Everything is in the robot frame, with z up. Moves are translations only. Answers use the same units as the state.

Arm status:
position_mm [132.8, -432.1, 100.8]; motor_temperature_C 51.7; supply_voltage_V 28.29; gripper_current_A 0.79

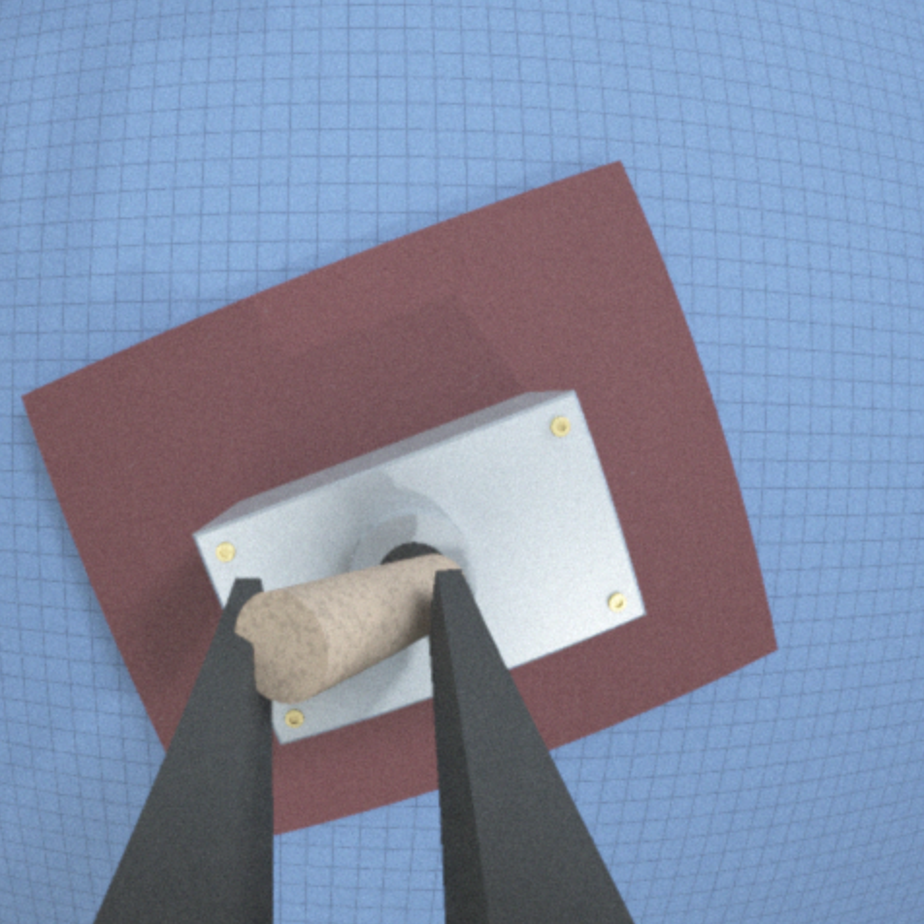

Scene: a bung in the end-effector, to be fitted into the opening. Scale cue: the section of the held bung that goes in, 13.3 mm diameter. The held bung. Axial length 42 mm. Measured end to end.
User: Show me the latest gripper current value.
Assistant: 0.79 A
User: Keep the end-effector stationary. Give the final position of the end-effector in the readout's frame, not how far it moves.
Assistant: [132.8, -432.1, 100.8]
